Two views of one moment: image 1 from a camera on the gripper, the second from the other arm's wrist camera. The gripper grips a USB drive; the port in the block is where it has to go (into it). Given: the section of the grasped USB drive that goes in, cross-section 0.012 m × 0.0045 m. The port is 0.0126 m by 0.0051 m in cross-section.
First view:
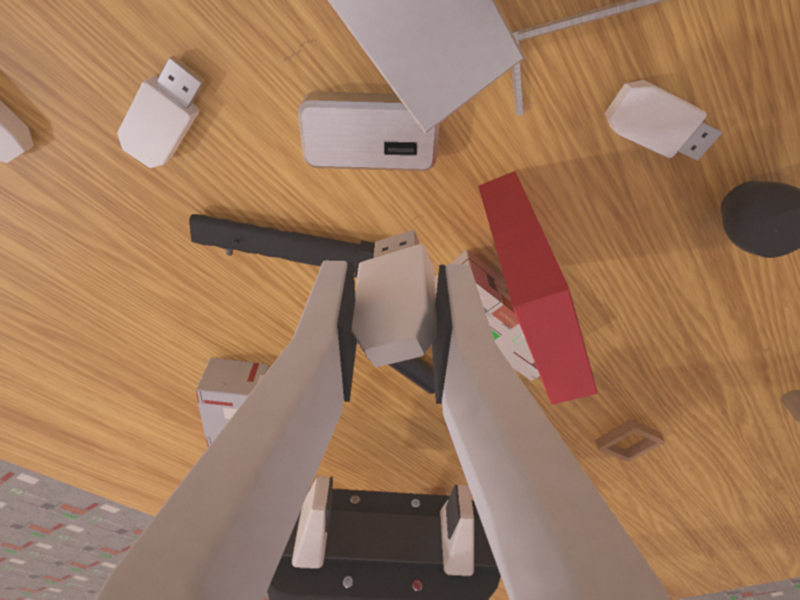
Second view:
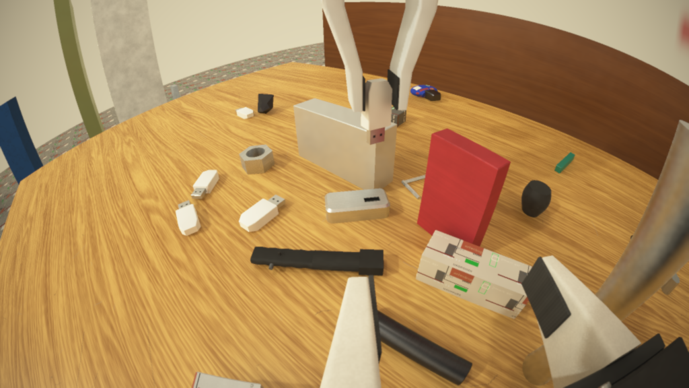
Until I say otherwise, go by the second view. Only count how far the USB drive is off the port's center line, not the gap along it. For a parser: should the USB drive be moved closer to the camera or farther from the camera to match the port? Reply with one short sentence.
It should be moved farther from the camera.

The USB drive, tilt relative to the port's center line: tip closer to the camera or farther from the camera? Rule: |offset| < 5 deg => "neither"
neither

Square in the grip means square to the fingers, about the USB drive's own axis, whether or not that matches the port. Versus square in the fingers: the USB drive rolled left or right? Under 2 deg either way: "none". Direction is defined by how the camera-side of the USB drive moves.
right

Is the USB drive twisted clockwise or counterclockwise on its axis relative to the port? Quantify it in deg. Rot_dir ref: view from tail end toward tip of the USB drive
counterclockwise, 22 deg

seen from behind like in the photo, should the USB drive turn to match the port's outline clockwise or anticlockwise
clockwise
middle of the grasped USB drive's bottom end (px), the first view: [397, 241]
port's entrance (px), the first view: [400, 148]
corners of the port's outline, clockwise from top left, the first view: [383, 141], [417, 142], [417, 155], [383, 154]
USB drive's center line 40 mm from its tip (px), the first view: [394, 341]
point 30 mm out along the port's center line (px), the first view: [399, 184]
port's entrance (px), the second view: [371, 199]
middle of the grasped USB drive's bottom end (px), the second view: [375, 141]
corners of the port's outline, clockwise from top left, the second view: [363, 198], [378, 196], [380, 200], [364, 202]
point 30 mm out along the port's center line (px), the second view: [373, 167]
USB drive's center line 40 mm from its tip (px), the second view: [377, 85]
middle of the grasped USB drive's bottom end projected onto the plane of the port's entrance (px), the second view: [372, 204]
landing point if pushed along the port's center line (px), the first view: [399, 163]
